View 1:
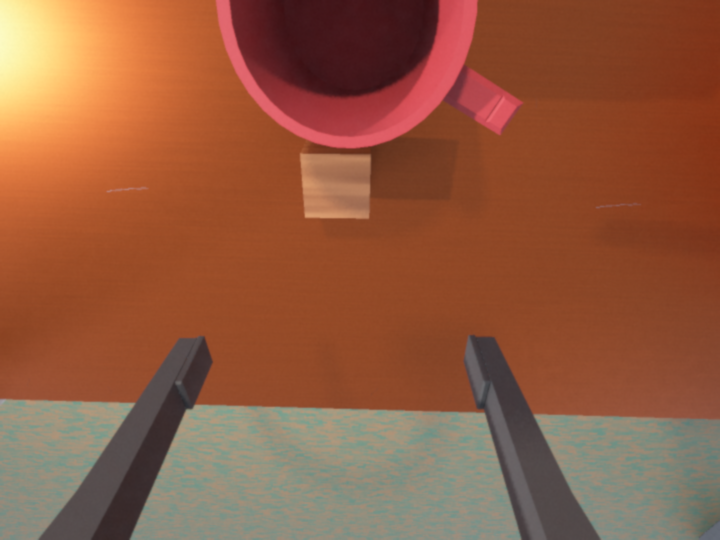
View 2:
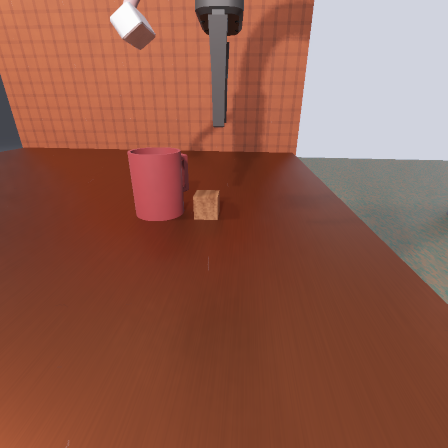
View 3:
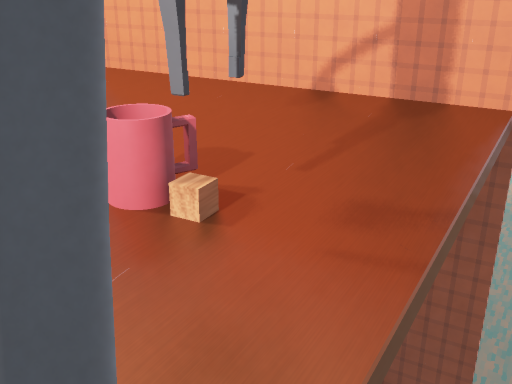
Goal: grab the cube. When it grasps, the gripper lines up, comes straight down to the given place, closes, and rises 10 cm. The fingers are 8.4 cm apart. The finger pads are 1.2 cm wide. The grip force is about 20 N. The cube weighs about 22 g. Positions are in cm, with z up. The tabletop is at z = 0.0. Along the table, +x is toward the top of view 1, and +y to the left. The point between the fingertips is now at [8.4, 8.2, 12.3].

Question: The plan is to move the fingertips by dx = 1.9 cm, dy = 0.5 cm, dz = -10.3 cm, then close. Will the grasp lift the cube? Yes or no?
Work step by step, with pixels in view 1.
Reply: Open fingertips: [257, 178] and [418, 176]
Their height above the table: 2.0 cm
Way in: clear.
The fingers overlap it by 1.3 cm from their tips.
Width at the pads: 3.2 cm
Once gripped, the pads press on it head-on.
Weight: about 22 g
Center of mass: [338, 175], 0.0 cm horizontally from the middle of where it's gripped
The pads can hold that.
Answer: Yes
